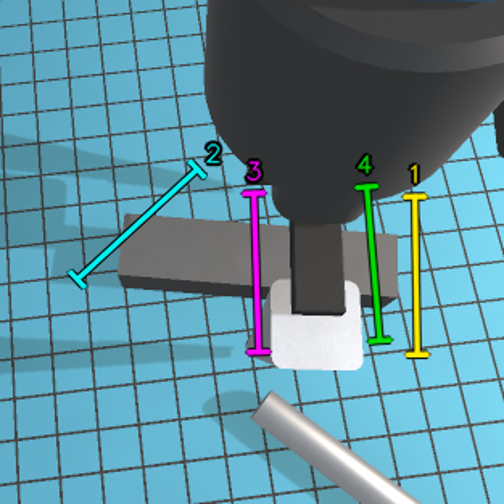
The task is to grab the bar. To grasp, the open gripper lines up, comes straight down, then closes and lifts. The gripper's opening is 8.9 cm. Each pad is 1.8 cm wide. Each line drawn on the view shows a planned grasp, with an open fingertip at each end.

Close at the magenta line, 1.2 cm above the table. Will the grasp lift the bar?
Yes
